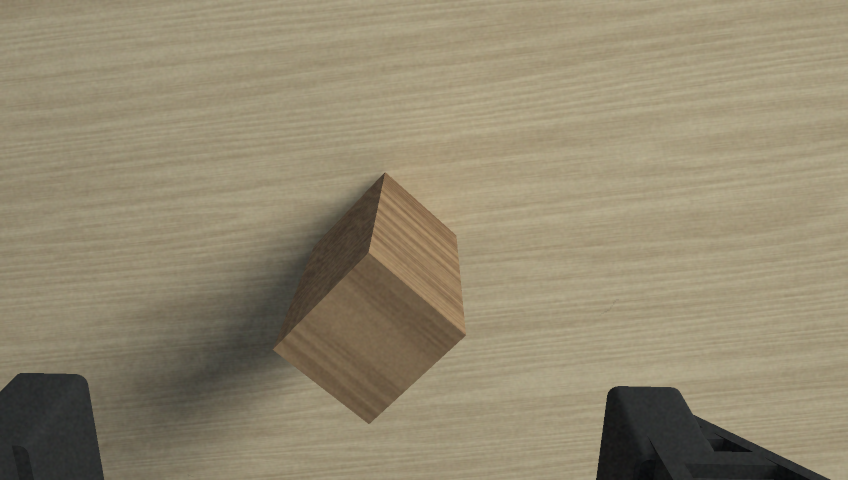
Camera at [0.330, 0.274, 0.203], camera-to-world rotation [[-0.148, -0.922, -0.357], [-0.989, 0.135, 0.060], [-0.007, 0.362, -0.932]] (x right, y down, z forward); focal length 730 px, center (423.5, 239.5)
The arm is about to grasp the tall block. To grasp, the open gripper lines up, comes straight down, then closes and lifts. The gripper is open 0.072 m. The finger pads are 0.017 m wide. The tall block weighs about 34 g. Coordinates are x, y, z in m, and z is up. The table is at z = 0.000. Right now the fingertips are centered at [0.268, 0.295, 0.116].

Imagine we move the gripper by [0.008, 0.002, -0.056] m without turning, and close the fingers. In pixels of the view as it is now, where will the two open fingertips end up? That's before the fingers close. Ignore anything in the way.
[191, 242] and [531, 250]

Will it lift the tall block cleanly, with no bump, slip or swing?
No.

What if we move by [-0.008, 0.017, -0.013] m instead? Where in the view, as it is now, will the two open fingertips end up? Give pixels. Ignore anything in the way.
[43, 436] and [480, 446]
